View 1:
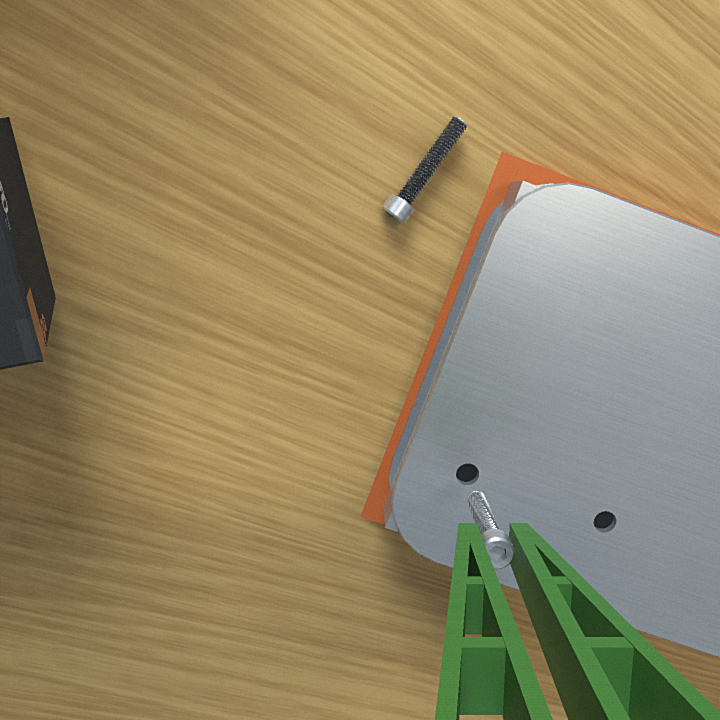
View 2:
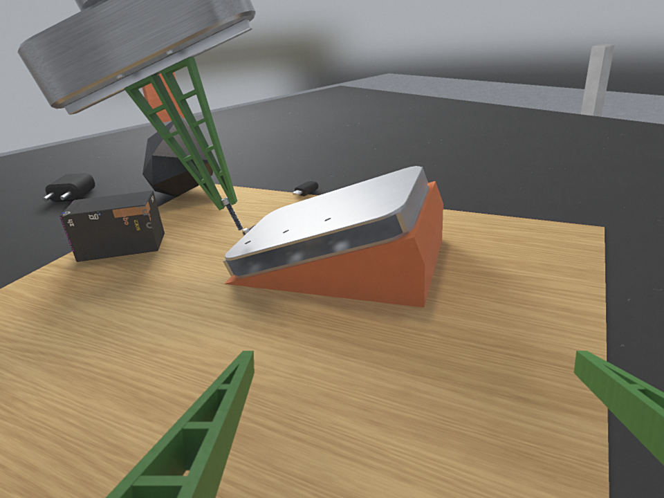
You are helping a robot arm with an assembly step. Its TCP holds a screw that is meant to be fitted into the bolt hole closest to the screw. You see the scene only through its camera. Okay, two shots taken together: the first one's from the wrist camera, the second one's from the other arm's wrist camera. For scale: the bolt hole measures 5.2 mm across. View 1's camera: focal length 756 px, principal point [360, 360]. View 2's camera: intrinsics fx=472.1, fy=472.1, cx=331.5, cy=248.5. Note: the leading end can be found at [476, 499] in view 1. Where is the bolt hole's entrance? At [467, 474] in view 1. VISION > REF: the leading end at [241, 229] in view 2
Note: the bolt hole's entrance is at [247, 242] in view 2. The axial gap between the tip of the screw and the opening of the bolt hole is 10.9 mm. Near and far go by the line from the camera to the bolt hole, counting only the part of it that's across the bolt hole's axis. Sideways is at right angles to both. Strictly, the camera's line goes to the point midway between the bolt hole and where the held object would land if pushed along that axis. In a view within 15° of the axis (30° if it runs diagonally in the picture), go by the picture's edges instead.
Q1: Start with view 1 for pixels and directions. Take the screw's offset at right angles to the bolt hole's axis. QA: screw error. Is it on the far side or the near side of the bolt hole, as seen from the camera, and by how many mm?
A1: Far side, 1.4 mm
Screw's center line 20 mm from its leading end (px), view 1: [493, 542]
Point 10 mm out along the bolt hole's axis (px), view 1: [474, 491]
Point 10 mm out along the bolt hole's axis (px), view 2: [241, 230]
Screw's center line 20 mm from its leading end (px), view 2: [228, 204]
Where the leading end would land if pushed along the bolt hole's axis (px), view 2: [248, 242]
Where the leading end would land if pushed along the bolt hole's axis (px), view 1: [469, 479]
